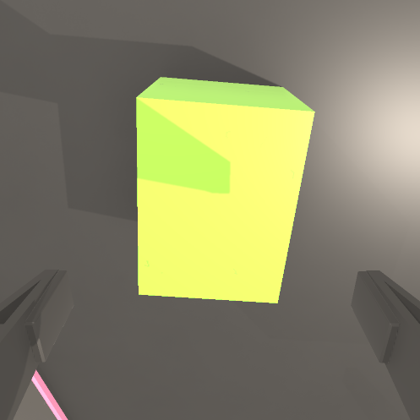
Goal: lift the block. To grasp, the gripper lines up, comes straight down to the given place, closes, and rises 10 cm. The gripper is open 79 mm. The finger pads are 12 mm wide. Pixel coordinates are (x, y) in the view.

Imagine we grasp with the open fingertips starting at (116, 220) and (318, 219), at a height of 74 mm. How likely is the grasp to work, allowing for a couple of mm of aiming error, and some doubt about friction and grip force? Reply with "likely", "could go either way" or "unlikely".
unlikely
